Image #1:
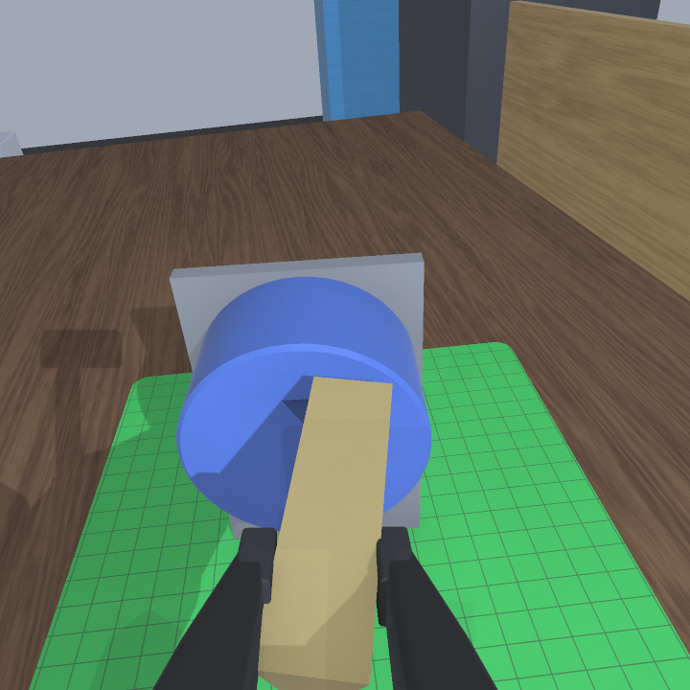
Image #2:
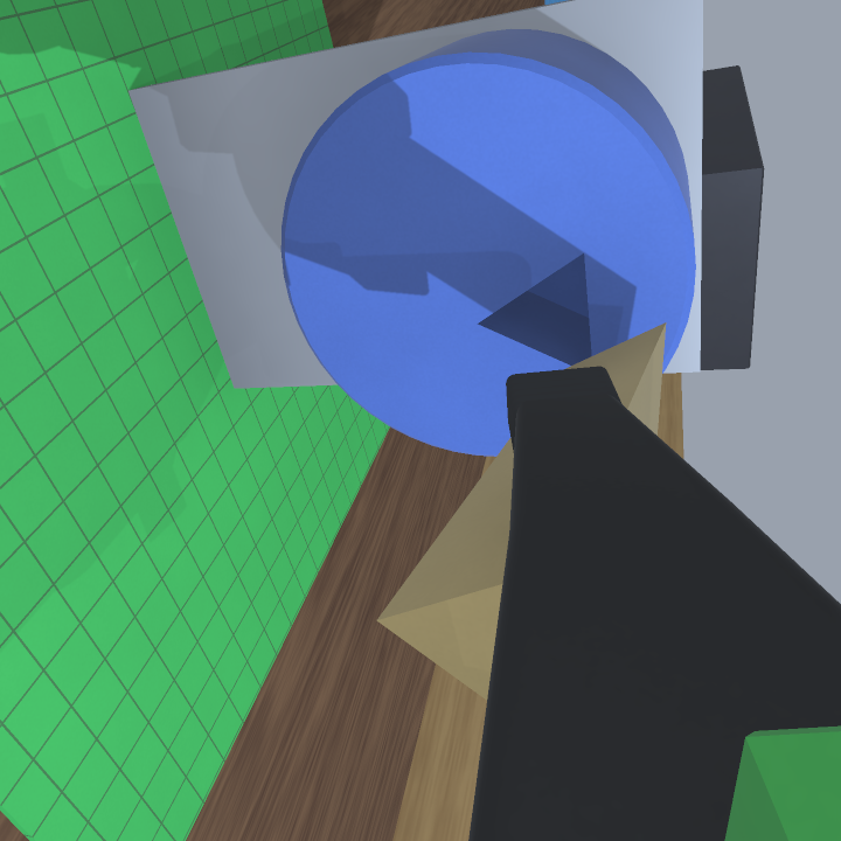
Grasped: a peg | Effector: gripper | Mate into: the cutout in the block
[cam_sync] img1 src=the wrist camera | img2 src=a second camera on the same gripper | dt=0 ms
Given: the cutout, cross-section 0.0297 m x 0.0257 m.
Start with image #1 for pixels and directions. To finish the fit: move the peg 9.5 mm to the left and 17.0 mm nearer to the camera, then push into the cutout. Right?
No. That move goes the wrong way. Swing the peg's tail end 8 deg to the right and 7 deg nearer to the camera, pivoting on its leading end. Twist it 5 deg anticlockwise, as seen from its tail end. Move the peg 9.5 mm to the left and 17.0 mm further from the camera. Then push it straight in.
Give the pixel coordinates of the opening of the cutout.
[325, 416]
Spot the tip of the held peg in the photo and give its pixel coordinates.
[352, 396]
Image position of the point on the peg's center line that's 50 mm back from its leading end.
[333, 529]
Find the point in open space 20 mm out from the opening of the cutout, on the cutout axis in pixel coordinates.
[325, 455]
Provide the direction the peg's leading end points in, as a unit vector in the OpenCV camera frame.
[0.11, -0.66, 0.75]
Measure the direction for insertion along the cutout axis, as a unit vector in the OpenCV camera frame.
[-0.02, -0.56, 0.83]
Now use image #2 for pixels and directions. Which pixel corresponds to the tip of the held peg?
[626, 377]
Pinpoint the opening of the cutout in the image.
[550, 319]
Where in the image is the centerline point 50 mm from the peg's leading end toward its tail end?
[572, 485]
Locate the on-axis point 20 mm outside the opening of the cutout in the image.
[538, 359]
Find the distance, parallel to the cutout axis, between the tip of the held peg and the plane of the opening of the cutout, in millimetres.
10.0 mm
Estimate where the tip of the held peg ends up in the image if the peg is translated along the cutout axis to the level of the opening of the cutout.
[627, 356]
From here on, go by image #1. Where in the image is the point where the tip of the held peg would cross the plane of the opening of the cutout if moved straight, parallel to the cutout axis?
[351, 377]
